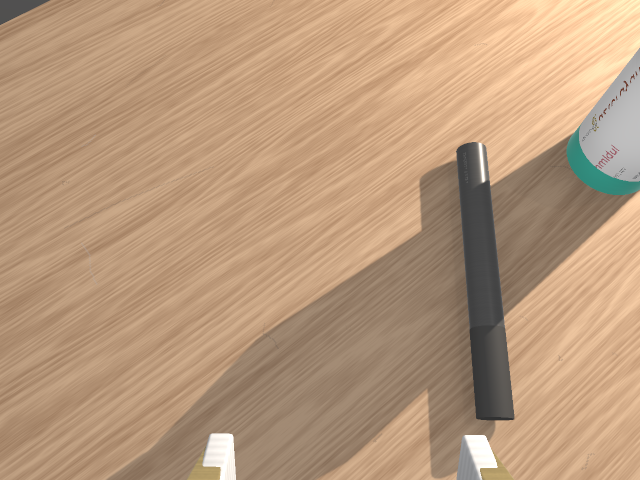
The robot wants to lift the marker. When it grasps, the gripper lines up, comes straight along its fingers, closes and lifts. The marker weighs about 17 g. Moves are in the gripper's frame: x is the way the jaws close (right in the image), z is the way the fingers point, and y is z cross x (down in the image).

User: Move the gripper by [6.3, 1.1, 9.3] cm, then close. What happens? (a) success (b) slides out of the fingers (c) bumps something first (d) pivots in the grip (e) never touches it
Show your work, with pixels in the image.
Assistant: Open fingertips: [403, 323] and [541, 324]
Their height above the table: 1.5 cm
Way in: clear.
The fingers overlap it by 0.9 cm from their tips.
Width at the pads: 1.5 cm
Once gripped, the pads press on it about 10° from head-on.
Weight: about 17 g
Center of mass: [481, 270]
The pads can hold that.
Answer: a

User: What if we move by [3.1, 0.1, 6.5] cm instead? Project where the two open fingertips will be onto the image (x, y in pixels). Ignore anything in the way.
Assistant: [336, 338] and [494, 339]

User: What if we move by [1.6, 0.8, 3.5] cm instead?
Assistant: [296, 402] and [477, 403]

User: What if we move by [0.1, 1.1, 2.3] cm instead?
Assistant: [249, 432] and [440, 433]

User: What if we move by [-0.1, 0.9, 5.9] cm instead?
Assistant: [256, 363] and [416, 364]

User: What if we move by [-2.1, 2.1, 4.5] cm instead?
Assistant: [199, 410] and [367, 411]

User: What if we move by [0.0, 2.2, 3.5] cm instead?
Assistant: [252, 431] and [427, 432]
